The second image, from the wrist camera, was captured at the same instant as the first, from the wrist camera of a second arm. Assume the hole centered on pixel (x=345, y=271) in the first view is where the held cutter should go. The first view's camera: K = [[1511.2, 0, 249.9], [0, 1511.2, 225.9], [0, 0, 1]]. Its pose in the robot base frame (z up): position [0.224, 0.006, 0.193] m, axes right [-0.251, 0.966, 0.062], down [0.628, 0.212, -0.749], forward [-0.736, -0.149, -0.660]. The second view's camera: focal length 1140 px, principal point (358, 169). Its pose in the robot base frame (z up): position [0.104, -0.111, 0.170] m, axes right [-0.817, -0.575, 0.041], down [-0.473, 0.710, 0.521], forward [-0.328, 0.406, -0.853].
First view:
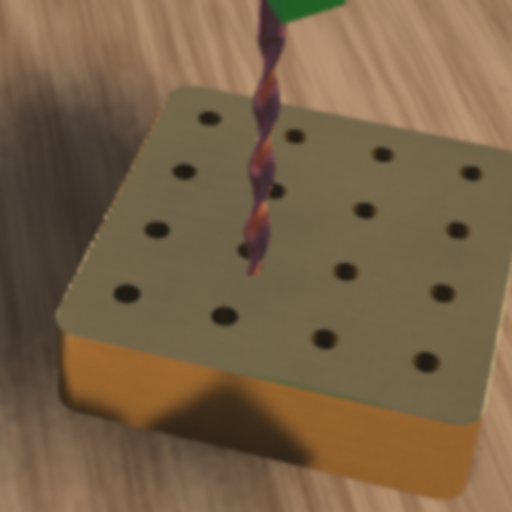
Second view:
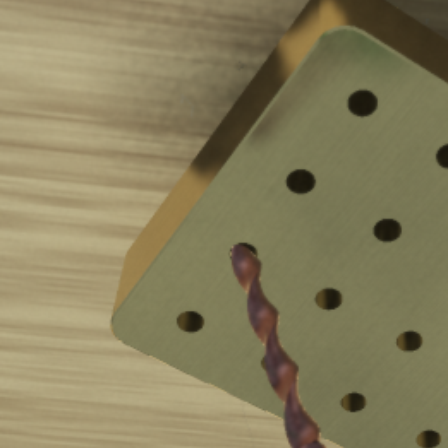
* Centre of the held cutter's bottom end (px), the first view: (254, 270)
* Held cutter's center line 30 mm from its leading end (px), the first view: (267, 85)
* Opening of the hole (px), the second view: (328, 299)
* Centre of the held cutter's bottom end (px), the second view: (242, 252)
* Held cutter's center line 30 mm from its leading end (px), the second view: (294, 405)
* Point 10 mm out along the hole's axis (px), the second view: (330, 337)
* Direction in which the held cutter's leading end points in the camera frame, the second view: [-0.29, -0.58, 0.76]
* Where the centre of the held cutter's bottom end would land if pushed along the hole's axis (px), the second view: (247, 187)
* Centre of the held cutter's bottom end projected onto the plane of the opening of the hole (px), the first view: (247, 350)
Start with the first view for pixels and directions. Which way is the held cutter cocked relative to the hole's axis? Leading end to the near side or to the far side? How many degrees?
Near side, 16°
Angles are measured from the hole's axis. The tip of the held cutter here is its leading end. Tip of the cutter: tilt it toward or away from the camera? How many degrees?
Away, 16°
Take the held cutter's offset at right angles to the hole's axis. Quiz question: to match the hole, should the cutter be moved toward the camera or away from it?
Away from it
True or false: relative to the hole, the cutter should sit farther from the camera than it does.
True
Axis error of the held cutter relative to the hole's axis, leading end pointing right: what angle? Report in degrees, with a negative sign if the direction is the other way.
+1
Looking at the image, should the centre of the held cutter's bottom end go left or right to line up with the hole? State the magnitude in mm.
Right, 14.6 mm
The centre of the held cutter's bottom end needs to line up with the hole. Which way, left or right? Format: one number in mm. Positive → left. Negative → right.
-14.6
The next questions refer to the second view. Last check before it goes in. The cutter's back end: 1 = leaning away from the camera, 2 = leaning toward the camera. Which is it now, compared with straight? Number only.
1
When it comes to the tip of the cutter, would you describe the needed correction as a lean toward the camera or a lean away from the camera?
Away
